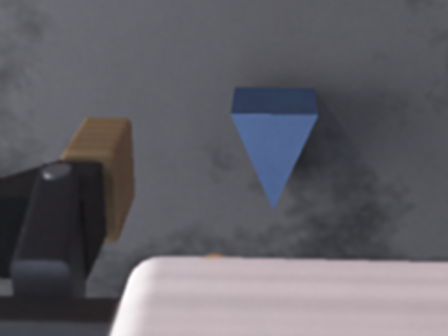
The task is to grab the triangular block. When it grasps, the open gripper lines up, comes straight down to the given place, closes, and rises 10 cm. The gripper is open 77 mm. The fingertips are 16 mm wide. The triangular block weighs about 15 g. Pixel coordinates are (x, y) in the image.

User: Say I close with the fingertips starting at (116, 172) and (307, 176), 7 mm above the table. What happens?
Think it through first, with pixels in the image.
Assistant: Way in: clear.
The fingers overlap it by 20 mm from their tips.
Width at the pads: 6 mm
Once gripped, the pads press on it about 20° from head-on.
Weight: about 15 g
Center of mass: (274, 131), 20 mm horizontally from the middle of where it's gripped
The pads can hold that.
Answer: It's held firmly, and lifts cleanly.
